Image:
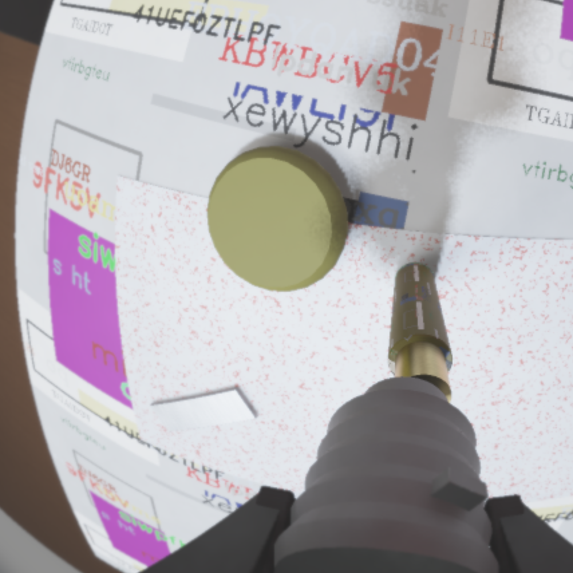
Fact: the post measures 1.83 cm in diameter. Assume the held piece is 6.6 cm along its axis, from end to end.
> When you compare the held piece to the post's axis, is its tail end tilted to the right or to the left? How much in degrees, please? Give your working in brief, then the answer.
Leading end at (404, 411)
50 mm back along its center line: (389, 535)
If it were straight, that would be at (405, 541)
The difference has a component of 15.1 px to the left
At about 5.23 px/mm, that's 15.1 / 5.23 = 2.9 mm
Its tail end leans asin(2.9 / 50) = 3° that way, so its leading end points to the right
Answer: 3° left
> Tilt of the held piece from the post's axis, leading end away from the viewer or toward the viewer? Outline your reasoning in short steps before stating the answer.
Leading end at (404, 411)
50 mm back along its center line: (389, 535)
If it were straight, that would be at (405, 541)
The difference has a component of 5.5 px toward the viewer
At about 2.37 px/mm, that's 5.5 / 2.37 = 2.3 mm
Its tail end leans asin(2.3 / 50) = 3° that way, so its leading end points away from the viewer
Answer: Away
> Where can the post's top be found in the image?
(422, 396)
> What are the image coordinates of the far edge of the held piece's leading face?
(406, 443)
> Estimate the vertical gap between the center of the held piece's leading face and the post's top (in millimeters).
8.3
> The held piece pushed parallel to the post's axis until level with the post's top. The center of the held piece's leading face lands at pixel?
(404, 397)
